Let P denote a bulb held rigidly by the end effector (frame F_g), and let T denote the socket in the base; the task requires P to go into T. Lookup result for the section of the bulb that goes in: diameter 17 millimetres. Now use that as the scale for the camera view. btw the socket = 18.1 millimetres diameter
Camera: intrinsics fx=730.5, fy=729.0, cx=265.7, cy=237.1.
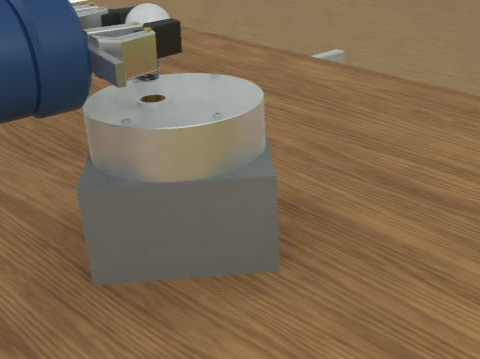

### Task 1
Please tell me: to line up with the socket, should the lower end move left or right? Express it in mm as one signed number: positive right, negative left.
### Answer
+1.9

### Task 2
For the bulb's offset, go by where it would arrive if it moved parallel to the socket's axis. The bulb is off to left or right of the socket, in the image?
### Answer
Left

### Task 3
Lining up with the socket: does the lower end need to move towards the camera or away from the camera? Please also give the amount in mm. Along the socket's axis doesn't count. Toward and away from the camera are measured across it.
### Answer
Hard to tell from this view: probably between 7.0 mm towards and 4.0 mm away. I'd look again from closer, or from another side.

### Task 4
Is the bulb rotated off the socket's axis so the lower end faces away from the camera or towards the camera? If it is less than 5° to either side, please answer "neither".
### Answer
away

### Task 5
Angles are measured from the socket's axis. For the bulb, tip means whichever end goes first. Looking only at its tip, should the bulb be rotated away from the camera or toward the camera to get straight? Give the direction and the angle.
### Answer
Toward the camera, 14°

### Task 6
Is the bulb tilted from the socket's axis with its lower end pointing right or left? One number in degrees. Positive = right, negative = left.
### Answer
-7

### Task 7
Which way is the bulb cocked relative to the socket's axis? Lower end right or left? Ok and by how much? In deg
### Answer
7° left

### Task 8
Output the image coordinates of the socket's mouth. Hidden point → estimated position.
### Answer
(152, 98)

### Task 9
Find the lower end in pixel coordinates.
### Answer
(147, 76)

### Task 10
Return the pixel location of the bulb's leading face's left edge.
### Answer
(136, 76)

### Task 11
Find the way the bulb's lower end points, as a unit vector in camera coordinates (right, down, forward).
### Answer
[-0.13, 0.75, 0.65]

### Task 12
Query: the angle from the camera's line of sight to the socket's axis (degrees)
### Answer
73

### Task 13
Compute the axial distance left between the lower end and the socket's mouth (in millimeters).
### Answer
15.5

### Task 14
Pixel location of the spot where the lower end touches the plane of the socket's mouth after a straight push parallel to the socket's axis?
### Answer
(150, 98)

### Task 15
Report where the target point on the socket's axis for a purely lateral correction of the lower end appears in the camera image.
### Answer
(150, 77)
